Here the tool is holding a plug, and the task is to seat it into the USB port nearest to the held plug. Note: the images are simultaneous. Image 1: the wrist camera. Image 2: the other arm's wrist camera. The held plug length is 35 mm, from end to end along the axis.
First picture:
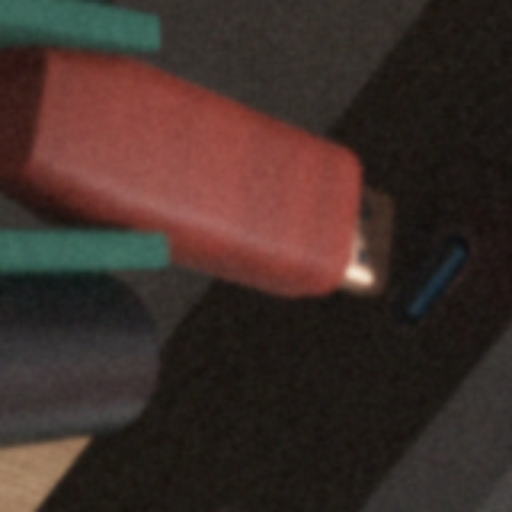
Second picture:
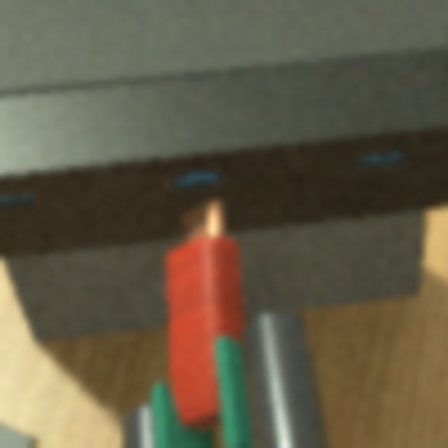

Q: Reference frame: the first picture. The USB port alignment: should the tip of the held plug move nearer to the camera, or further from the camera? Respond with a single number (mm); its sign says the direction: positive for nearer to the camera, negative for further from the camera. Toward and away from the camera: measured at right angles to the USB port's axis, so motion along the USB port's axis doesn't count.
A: 3
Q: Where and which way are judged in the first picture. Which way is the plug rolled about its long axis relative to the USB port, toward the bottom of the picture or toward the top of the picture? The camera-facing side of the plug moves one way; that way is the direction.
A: up
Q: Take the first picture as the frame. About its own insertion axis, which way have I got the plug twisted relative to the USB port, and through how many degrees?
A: Counterclockwise, through 43 degrees.
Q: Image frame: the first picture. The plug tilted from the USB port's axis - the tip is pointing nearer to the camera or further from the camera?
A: nearer
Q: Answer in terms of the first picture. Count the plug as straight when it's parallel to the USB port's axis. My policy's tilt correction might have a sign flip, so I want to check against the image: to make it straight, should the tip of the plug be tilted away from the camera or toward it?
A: The tip should be tilted away from the camera.
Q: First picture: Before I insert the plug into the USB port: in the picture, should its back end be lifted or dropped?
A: Dropped
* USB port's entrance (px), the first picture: (430, 280)
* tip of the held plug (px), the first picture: (379, 245)
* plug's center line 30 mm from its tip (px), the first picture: (69, 133)
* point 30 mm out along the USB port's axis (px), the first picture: (163, 233)
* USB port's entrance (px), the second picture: (198, 182)
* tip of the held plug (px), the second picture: (201, 210)
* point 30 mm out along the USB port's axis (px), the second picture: (211, 347)
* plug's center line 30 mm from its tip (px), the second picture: (210, 389)
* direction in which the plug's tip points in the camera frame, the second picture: [-0.11, -0.86, 0.49]
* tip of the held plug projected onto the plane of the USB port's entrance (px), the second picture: (200, 195)
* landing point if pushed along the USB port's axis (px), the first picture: (401, 250)
